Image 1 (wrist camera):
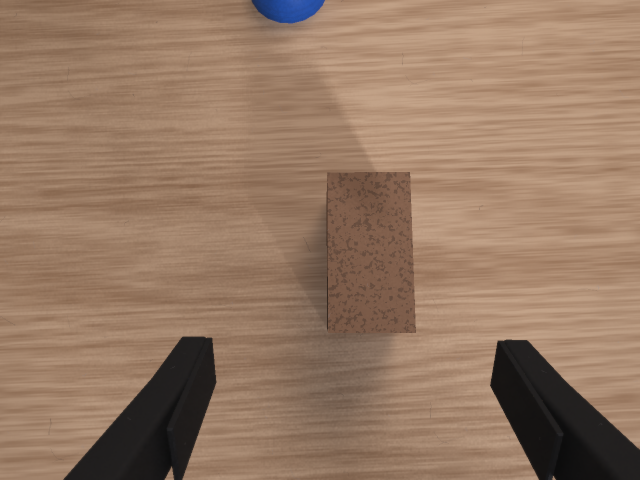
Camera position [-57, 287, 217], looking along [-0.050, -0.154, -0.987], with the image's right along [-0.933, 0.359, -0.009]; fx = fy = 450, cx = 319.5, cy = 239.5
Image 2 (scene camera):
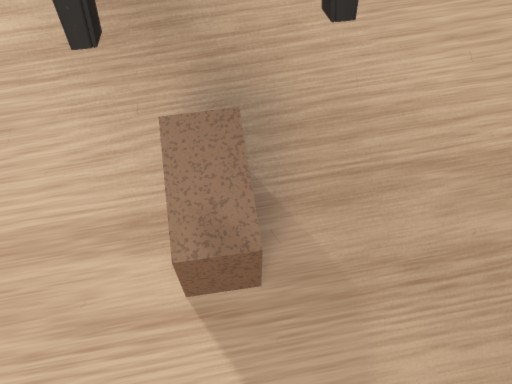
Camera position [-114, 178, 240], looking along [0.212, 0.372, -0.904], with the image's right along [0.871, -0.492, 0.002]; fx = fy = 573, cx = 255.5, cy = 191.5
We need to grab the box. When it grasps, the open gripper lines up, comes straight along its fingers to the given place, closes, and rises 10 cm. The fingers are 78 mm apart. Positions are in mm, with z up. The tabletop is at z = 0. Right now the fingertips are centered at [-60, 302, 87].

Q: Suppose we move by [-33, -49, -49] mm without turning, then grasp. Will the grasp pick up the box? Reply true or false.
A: true

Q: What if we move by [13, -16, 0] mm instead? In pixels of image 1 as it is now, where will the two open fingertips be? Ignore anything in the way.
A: [154, 320] and [428, 323]

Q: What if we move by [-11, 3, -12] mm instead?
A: [261, 353] and [516, 356]

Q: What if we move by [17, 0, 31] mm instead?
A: [103, 404] and [474, 408]

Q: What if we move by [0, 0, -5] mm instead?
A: [218, 358] and [487, 361]
